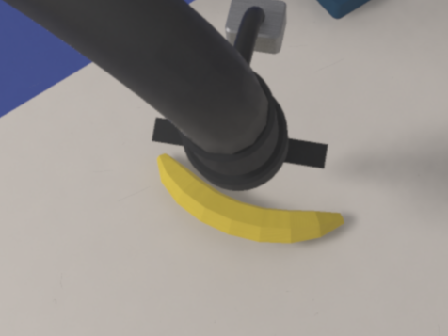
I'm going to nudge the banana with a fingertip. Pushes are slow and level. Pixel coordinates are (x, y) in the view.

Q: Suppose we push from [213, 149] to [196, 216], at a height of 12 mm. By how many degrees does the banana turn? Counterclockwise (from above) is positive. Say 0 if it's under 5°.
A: 27
